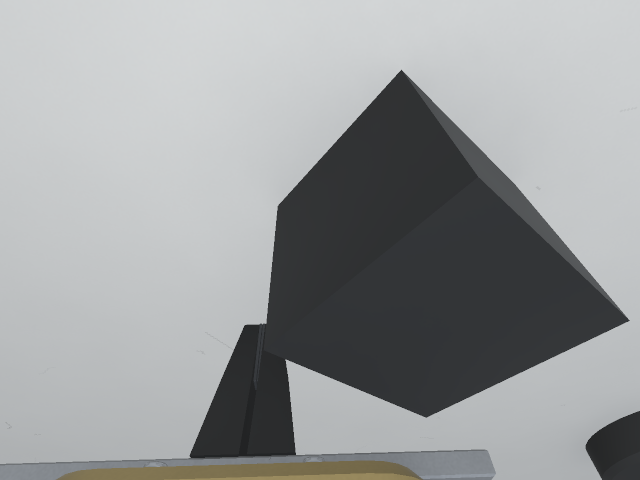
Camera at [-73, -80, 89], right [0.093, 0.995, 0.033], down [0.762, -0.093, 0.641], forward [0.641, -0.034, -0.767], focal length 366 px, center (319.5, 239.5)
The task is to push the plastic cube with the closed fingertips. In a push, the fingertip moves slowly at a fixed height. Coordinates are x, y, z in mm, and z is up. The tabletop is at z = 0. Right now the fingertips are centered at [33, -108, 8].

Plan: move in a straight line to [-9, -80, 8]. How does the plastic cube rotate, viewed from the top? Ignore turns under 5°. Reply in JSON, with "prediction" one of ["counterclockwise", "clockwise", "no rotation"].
{"prediction": "clockwise"}

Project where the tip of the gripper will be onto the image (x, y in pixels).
[333, 230]

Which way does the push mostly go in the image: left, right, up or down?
up

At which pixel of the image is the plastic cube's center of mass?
[414, 250]

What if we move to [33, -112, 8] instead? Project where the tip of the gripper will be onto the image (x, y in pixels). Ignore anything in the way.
[252, 330]
